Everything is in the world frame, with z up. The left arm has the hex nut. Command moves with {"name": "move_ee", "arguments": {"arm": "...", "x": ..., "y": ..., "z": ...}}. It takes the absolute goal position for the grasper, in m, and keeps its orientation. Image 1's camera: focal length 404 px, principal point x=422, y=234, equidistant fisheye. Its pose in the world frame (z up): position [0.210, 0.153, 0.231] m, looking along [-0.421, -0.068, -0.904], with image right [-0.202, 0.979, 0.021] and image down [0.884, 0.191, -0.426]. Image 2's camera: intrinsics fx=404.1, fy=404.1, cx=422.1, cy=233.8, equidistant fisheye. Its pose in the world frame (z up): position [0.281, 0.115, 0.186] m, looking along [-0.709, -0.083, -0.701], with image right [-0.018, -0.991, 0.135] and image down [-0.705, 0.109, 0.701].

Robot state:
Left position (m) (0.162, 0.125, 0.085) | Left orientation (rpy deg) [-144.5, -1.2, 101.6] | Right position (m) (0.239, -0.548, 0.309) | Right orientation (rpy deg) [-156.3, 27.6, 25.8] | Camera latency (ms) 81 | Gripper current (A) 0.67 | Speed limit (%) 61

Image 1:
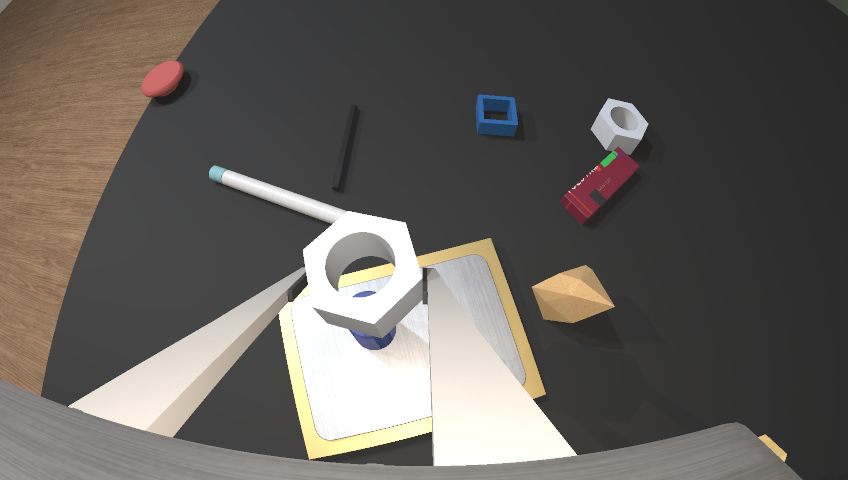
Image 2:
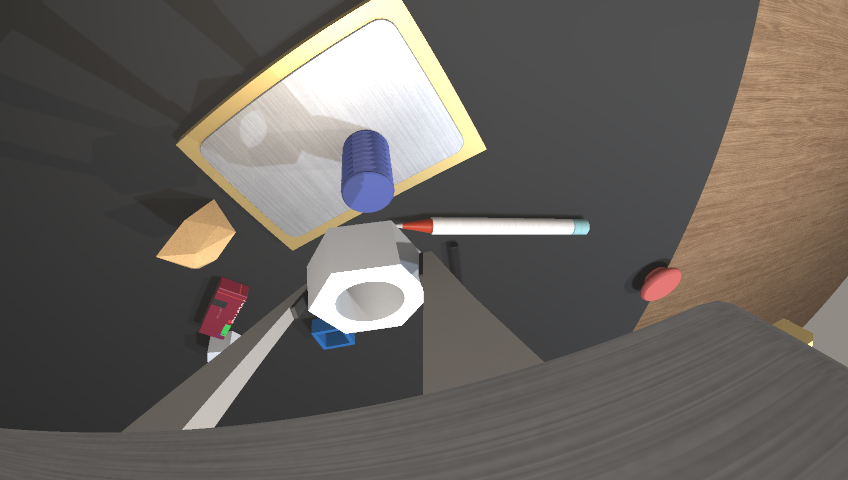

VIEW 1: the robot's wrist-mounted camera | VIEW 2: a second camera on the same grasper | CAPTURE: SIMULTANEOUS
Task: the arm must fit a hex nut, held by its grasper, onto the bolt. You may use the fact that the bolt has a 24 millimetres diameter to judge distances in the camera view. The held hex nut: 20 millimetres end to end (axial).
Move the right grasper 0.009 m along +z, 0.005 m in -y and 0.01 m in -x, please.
{"name": "move_ee", "arguments": {"arm": "right", "x": 0.229, "y": -0.553, "z": 0.318}}
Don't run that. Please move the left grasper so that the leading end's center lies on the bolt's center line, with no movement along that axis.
{"name": "move_ee", "arguments": {"arm": "left", "x": 0.166, "y": 0.122, "z": 0.085}}
